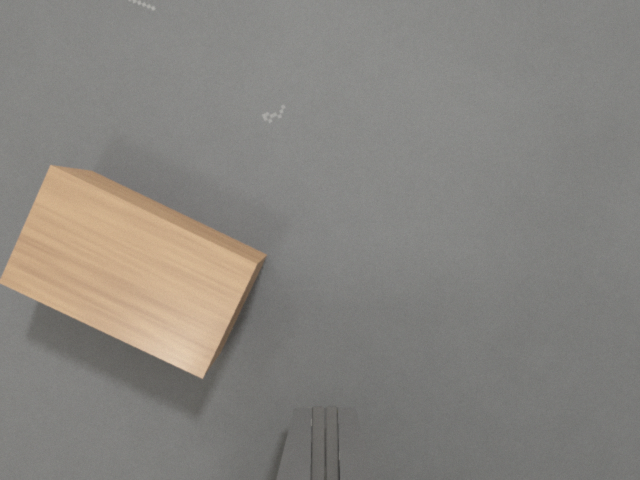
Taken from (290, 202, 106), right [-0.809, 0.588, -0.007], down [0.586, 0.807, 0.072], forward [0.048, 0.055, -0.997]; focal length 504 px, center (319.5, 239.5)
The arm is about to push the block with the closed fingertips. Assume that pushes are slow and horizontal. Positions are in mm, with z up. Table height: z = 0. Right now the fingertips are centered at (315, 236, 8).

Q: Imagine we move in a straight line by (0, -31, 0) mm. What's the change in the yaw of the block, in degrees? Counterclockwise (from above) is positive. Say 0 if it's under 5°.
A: 10

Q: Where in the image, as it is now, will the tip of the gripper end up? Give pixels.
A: (231, 291)

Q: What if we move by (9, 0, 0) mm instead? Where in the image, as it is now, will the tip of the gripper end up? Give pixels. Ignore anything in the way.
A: (288, 442)

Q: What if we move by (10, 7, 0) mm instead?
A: (304, 471)
